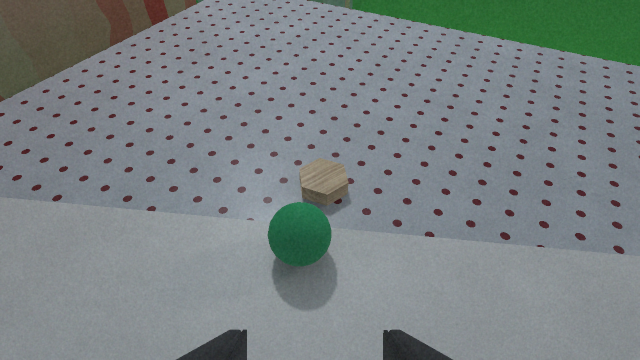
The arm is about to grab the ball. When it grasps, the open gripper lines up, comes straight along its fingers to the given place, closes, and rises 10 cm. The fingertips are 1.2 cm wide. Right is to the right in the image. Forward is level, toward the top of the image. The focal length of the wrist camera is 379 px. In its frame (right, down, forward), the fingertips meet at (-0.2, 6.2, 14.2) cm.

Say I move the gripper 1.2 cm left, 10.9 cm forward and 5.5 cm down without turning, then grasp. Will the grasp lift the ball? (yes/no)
no

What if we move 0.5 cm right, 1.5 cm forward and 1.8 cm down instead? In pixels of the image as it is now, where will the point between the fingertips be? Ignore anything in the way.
(326, 327)

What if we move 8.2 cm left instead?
(96, 344)

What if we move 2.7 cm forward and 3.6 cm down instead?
(315, 319)
